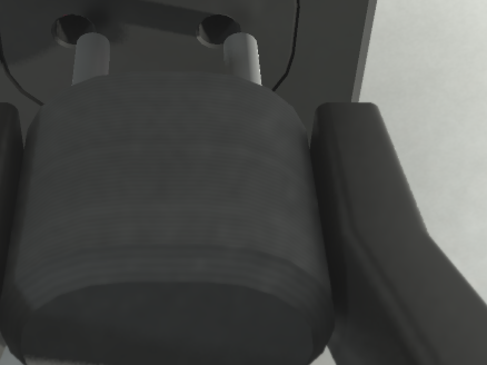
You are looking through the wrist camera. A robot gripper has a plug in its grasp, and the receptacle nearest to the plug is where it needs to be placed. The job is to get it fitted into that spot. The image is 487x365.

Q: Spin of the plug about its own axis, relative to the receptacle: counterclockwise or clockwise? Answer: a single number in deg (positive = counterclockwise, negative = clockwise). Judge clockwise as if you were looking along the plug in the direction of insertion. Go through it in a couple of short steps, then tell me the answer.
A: Across its tip, its midline runs from (77, 42) to (256, 42)
Matched to the receptacle, that would run from (77, 42) to (256, 42)
So it's rolled about 0°
Answer: 0

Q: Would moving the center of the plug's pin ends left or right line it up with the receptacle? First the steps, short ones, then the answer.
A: Tip at (166, 42), receptacle at (146, 31)
Gap along the axis ≈ 2.2 mm
Pushed straight in, it lands at (166, 32)
Its miss has a component of 20.7 px right
Scale that way ≈ 7.6 px/mm
Offset = 20.7 / 7.6 = 2.7 mm
Answer: Left

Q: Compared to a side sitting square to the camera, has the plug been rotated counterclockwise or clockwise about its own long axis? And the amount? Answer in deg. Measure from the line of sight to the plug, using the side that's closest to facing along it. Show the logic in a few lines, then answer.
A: Across its tip, its midline runs from (77, 42) to (256, 42)
Square to the camera, that would run from (77, 42) to (256, 42)
So it's rolled about 0°
Answer: 0 degrees
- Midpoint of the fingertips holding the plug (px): (166, 160)
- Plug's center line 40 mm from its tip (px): (166, 309)
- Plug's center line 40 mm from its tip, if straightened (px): (167, 310)
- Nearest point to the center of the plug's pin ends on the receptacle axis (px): (145, 42)
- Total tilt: 0 degrees
